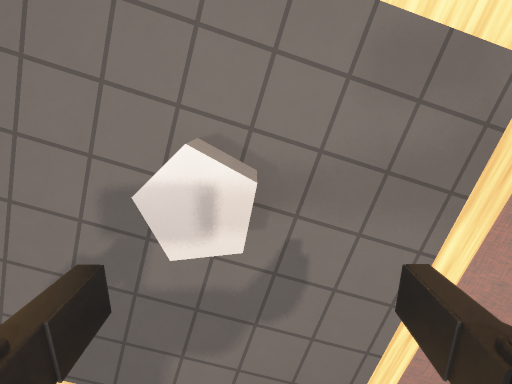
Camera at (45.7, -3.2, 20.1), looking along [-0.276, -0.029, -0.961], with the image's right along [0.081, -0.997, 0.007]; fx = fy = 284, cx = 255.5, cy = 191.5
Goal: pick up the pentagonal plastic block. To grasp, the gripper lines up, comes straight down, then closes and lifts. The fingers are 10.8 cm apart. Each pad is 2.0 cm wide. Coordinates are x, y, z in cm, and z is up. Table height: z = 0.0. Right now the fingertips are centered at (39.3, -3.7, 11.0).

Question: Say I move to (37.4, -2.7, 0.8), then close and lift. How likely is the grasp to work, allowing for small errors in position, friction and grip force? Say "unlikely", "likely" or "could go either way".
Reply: likely

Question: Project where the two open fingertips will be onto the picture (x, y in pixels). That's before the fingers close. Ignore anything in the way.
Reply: (164, 226) and (312, 226)

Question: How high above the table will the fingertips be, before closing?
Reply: 0.8 cm

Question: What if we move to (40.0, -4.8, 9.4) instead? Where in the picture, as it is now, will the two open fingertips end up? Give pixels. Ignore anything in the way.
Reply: (153, 253) and (409, 252)

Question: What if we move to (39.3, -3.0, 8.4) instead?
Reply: (121, 254) and (357, 253)
